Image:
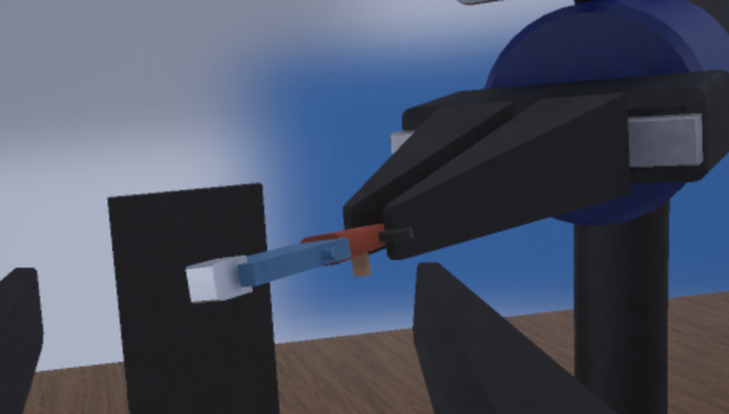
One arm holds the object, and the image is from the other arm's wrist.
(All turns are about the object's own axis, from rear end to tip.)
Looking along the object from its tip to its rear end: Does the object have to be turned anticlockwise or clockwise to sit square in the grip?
Clockwise
